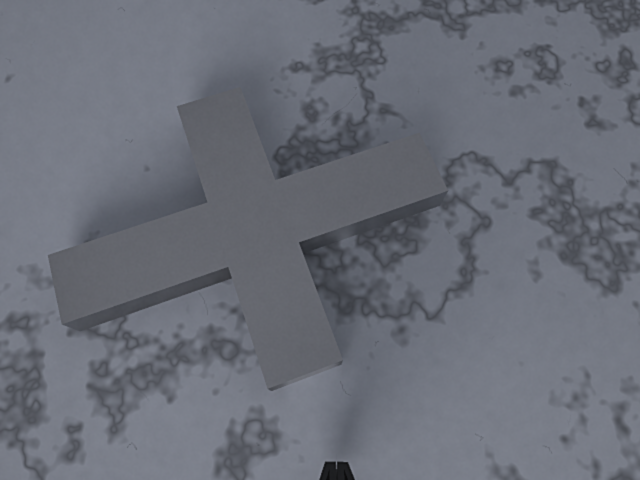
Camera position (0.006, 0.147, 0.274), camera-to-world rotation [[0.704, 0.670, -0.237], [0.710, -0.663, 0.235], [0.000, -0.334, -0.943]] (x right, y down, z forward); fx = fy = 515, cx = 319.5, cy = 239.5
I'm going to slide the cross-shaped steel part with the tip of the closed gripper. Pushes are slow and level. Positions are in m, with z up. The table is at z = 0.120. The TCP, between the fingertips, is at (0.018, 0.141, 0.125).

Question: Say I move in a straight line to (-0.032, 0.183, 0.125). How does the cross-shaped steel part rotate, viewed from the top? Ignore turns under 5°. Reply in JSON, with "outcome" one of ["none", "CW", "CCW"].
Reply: {"outcome": "CCW"}
